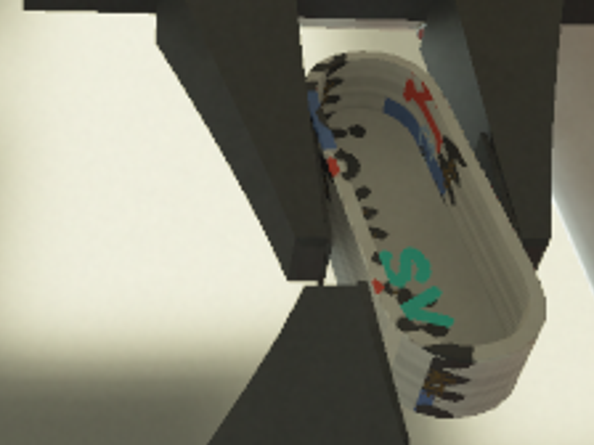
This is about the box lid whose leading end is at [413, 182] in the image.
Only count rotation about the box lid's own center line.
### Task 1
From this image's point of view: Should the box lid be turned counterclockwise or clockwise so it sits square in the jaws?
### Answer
clockwise
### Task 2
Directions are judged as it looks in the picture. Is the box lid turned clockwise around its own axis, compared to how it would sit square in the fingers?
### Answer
no
